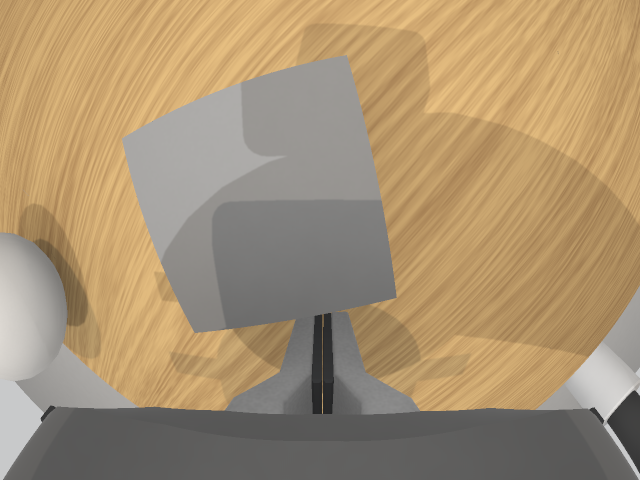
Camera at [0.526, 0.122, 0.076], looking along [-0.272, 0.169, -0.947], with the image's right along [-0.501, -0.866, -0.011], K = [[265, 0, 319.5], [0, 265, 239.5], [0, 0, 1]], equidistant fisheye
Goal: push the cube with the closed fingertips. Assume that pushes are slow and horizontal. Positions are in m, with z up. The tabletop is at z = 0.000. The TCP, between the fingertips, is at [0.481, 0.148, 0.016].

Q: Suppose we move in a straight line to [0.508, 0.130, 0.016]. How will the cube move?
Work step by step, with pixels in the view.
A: The push goes from [322, 344] to [329, 238].
In the view, it goes mostly up.
The center of mass is at [273, 194].
The push's line passes right of the center of mass.
Pushing up, right of the center of mass, turns it counterclockwise.
Answer: It slides, and turns counterclockwise by about 10° (seen from above).

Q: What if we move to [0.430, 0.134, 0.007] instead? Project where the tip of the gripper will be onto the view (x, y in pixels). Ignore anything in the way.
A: [413, 390]
